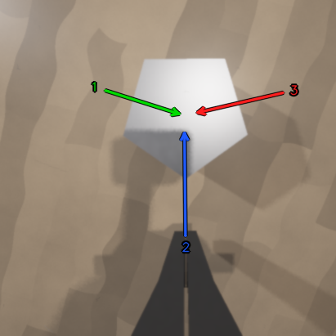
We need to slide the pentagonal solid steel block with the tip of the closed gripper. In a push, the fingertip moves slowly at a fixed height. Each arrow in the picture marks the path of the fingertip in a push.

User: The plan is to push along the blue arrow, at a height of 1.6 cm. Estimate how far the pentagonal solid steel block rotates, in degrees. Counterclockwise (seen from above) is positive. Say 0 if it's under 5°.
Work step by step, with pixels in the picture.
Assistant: The push goes from (185, 235) to (184, 133).
In the picture, it goes mostly up.
The center of mass is at (185, 115).
The push's line passes through the center of mass.
Pushing up, through the center of mass, slides it with almost no turn.
Answer: 0
